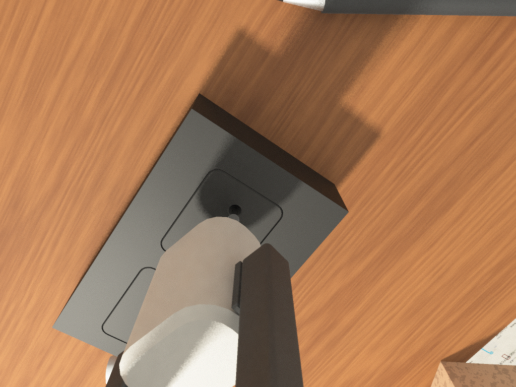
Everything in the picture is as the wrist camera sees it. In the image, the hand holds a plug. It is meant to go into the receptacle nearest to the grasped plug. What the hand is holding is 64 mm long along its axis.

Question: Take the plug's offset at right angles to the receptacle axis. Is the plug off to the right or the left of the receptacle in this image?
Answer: The left
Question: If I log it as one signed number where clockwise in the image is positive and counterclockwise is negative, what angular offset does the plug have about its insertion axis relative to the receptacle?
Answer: 13°
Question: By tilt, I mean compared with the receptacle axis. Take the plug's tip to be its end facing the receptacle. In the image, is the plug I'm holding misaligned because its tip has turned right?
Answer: Yes
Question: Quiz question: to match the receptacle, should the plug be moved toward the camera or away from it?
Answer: Toward it
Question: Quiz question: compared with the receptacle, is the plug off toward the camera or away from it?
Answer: Away from it
